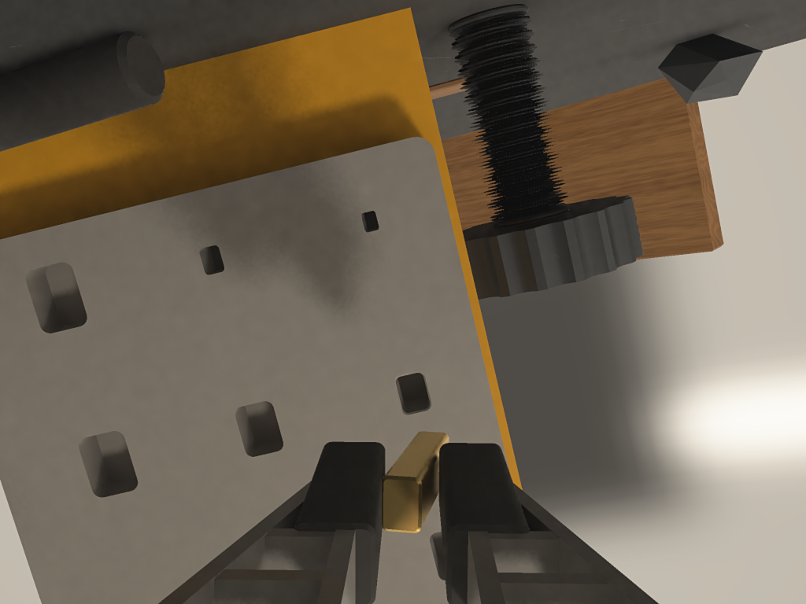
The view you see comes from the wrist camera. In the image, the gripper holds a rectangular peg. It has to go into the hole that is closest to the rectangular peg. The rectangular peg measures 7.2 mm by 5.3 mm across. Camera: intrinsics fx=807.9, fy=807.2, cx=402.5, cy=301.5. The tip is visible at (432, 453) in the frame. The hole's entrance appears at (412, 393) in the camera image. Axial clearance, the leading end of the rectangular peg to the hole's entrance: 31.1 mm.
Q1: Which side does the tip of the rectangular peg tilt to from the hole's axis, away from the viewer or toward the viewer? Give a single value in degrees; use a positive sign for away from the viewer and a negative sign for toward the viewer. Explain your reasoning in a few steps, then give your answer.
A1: Tip at (432, 453)
20 mm back along its center line: (409, 491)
If it were straight, that would be at (436, 505)
The difference has a component of 13.7 px toward the viewer
At about 7.19 px/mm, that's 13.7 / 7.19 = 1.9 mm
Its back end leans asin(1.9 / 20) = 5° that way, so its tip points away from the viewer
Answer: 5

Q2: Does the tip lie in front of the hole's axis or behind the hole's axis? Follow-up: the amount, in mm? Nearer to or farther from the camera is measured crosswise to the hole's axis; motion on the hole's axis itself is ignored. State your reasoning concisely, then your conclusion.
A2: Tip at (432, 453), hole at (412, 393)
Gap along the axis ≈ 31.1 mm
Pushed straight in, it lands at (427, 399)
Its miss has a component of 7.1 px away from the viewer
Scale that way ≈ 4.99 px/mm
Offset = 7.1 / 4.99 = 1.4 mm
Answer: Behind, 1.4 mm

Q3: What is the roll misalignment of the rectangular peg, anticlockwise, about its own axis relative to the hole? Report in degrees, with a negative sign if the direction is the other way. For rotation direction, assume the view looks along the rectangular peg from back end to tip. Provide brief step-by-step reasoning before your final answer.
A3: Across its tip, its midline runs from (415, 452) to (449, 454)
Matched to the hole, that would run from (416, 456) to (448, 450)
So it's rolled about 14° clockwise
Answer: -14

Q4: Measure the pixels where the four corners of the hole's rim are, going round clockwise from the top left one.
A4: (394, 378), (422, 371), (431, 408), (403, 414)

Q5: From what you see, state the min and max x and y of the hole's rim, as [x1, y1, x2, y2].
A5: [394, 371, 431, 414]

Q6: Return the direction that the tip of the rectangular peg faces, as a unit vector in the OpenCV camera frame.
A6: [0.19, -0.07, 0.98]
